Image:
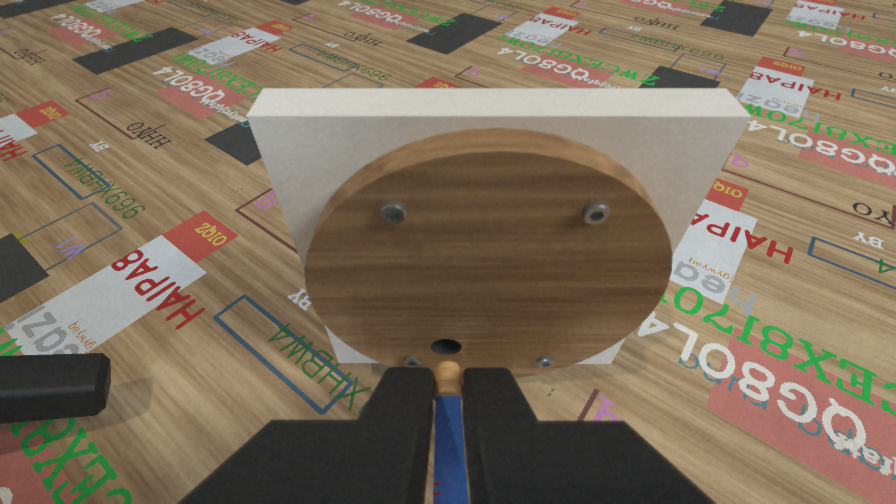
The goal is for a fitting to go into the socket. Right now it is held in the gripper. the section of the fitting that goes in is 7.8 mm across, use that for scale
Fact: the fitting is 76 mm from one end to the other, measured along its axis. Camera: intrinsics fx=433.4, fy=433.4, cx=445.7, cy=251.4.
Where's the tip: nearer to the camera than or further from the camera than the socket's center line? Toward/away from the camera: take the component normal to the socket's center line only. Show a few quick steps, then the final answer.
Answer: Tip at (447, 366), socket at (446, 347)
Gap along the axis ≈ 5.2 mm
Pushed straight in, it lands at (447, 349)
Its miss has a component of 2.6 px further from the camera
Scale that way ≈ 1.82 px/mm
Offset = 2.6 / 1.82 = 1.4 mm
Answer: Further
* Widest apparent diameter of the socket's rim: 31 px
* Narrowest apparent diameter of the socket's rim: 16 px
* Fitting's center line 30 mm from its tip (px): (450, 486)
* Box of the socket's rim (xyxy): [430, 338, 461, 355]
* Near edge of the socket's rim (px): (446, 338)
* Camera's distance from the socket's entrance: 12.5 cm
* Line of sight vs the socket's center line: 60°
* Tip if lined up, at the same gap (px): (446, 363)
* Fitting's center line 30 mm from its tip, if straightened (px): (446, 486)
